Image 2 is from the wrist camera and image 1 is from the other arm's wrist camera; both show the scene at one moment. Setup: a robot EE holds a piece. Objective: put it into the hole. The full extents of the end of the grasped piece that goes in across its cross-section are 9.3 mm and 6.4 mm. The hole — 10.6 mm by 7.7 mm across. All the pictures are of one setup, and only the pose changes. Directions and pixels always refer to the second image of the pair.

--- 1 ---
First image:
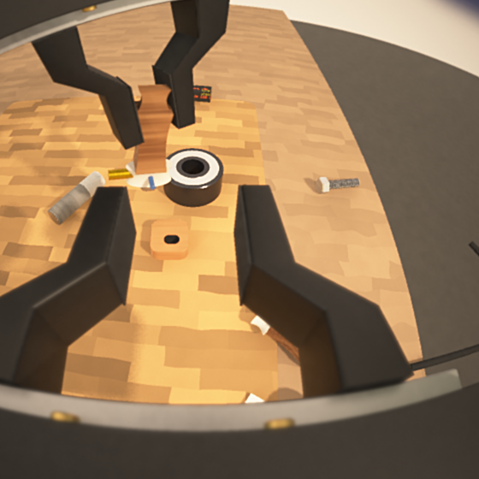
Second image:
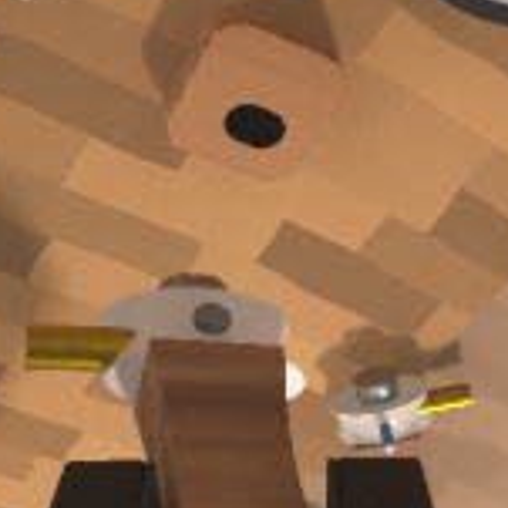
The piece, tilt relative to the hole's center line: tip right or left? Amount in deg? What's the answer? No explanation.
6° left
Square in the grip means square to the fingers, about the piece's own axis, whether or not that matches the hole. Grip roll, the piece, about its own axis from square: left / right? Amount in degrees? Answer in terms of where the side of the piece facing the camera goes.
16° right
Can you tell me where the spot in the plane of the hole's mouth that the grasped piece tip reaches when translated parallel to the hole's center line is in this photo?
[192, 114]

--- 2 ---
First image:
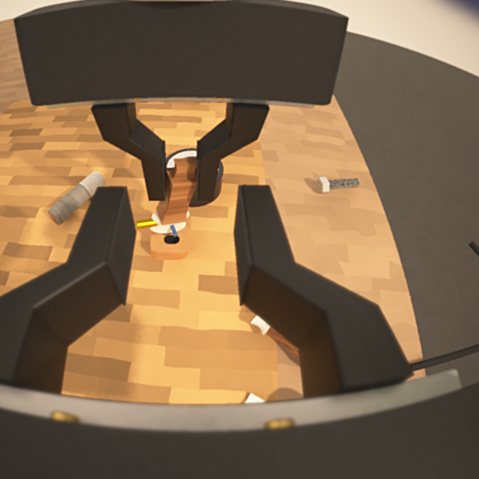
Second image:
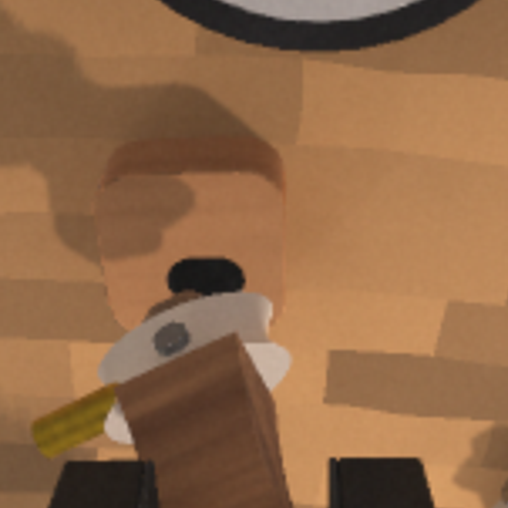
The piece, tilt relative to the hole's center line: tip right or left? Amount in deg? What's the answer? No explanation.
12° left
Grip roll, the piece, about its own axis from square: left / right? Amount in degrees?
20° left
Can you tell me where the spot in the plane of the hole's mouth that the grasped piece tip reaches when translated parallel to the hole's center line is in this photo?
[183, 277]

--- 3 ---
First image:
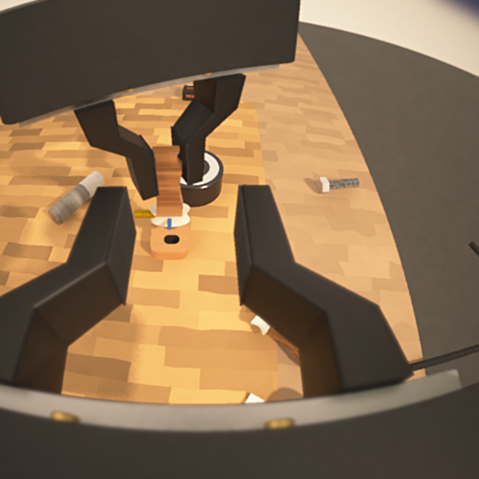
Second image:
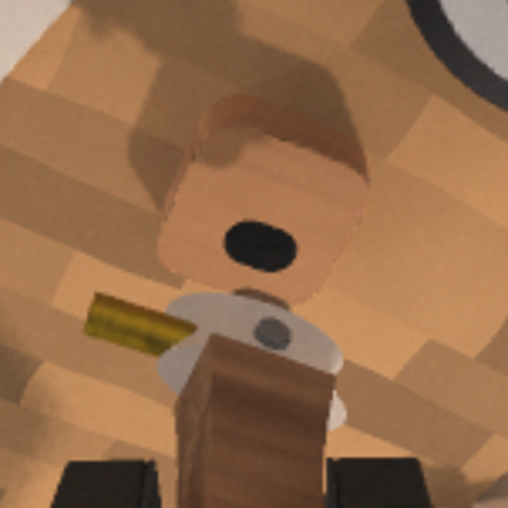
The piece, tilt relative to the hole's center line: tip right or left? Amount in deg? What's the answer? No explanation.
0°
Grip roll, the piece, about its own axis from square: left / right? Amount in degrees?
25° right
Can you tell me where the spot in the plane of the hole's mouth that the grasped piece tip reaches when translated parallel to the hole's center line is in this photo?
[259, 247]

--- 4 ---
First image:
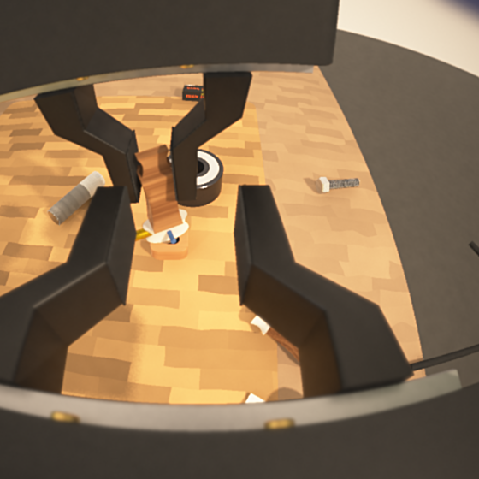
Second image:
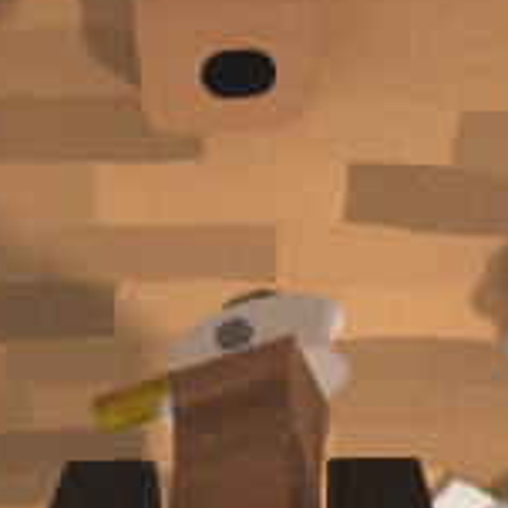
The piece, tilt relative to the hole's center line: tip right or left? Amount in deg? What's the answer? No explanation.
4° right
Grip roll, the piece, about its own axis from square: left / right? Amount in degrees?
21° left
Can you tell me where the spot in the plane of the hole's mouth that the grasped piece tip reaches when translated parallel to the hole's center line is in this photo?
[243, 197]

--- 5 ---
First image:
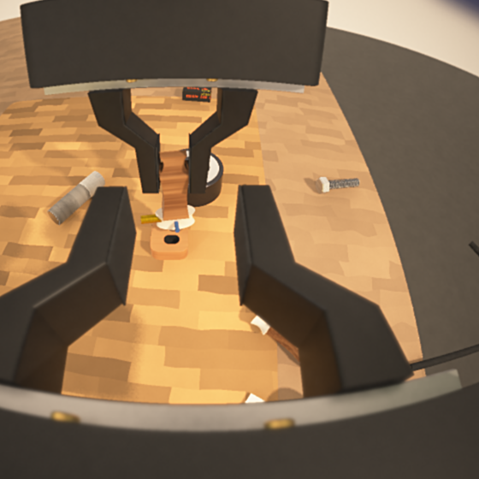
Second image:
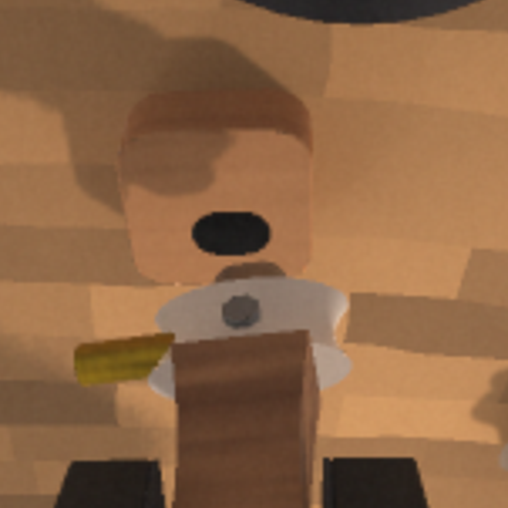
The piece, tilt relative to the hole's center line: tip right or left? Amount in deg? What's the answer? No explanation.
0°
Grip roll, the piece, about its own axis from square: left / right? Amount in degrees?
7° left
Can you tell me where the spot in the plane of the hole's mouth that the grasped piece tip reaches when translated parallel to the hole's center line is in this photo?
[252, 226]
